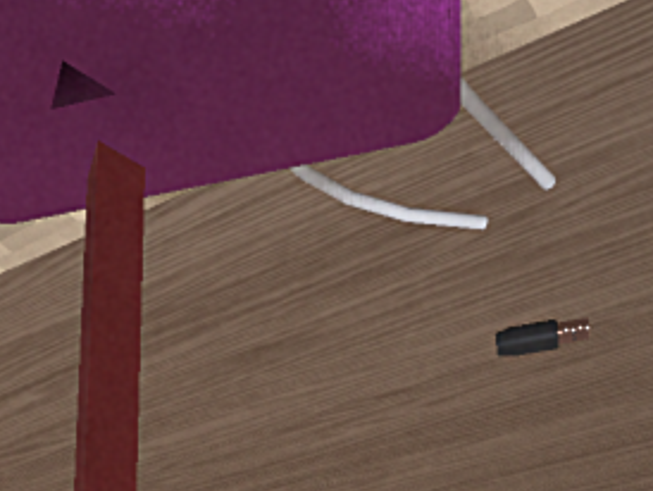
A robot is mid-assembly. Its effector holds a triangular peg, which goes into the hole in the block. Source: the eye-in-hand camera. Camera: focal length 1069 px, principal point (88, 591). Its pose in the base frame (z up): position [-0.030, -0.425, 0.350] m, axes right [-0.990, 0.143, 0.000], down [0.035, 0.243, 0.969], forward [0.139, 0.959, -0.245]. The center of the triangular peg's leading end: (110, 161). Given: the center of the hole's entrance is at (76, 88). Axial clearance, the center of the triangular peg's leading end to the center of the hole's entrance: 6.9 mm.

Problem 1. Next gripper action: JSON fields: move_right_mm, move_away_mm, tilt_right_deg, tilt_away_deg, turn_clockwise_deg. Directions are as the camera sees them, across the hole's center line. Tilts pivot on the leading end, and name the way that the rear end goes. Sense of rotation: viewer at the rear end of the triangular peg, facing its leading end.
{"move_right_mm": -3.9, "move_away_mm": -4.0, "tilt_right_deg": 2, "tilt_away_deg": 1, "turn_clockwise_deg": 1}
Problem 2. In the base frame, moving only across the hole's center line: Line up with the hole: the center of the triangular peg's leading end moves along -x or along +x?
+x
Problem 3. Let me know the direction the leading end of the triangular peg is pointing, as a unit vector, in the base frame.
[-0.03, 0.01, -1.00]
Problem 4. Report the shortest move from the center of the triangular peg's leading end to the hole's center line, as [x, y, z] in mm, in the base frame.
[3.4, -4.5, 0.0]
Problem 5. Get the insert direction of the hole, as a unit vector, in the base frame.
[0.00, 0.00, -1.00]
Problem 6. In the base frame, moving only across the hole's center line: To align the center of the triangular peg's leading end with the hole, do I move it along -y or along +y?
-y
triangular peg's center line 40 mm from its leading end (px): (98, 477)
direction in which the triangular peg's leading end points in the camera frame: [0.04, -0.97, 0.25]
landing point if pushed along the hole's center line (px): (109, 111)
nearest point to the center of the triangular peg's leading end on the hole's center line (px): (76, 139)
